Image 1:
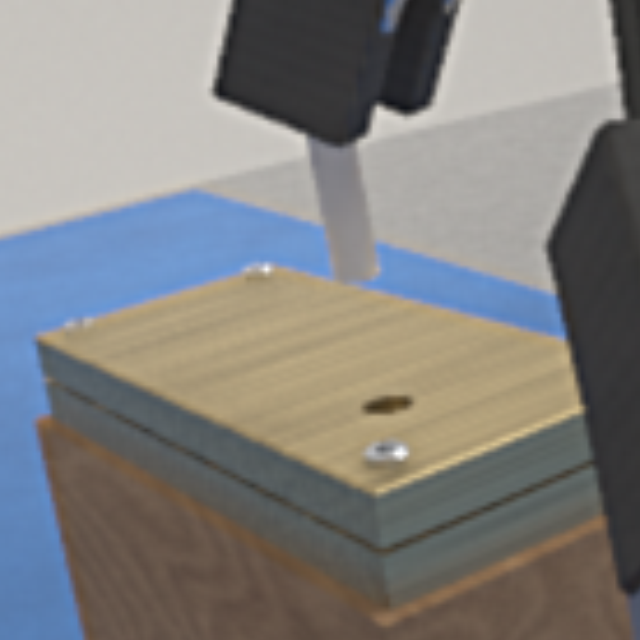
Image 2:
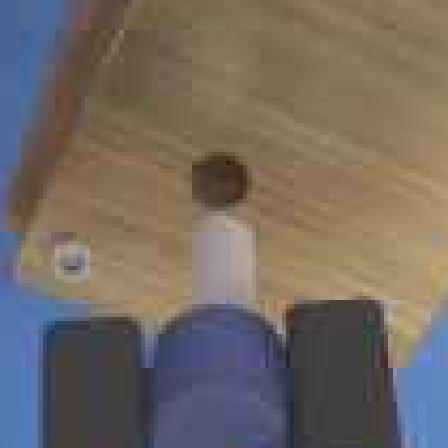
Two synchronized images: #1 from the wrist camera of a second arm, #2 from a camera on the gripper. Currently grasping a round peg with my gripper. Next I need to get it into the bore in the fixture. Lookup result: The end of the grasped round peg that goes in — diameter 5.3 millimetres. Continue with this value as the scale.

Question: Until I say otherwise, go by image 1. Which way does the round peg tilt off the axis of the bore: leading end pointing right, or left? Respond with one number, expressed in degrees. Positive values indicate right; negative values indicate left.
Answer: 2
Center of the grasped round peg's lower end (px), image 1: [357, 277]
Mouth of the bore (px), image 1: [387, 405]
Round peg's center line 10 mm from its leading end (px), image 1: [340, 191]
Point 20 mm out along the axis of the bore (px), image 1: [362, 236]
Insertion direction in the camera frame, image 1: [0.19, 0.94, 0.27]
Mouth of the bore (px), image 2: [219, 181]
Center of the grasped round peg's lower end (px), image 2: [222, 239]
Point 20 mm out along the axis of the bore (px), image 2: [221, 283]
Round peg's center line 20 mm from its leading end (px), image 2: [219, 361]
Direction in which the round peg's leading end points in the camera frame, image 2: [-0.03, -0.60, 0.80]
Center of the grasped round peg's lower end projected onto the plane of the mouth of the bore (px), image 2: [220, 167]
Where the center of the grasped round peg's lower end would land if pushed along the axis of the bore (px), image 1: [376, 404]

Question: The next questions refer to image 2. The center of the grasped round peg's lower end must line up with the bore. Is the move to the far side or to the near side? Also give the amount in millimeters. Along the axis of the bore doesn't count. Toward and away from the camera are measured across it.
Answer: 1.6 mm to the far side

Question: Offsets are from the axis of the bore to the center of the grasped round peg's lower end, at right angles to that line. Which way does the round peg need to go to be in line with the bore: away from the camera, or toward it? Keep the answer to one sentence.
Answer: It needs to go away from the camera.

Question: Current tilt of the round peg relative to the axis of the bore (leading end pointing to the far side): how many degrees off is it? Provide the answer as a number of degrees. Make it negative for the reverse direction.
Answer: 1
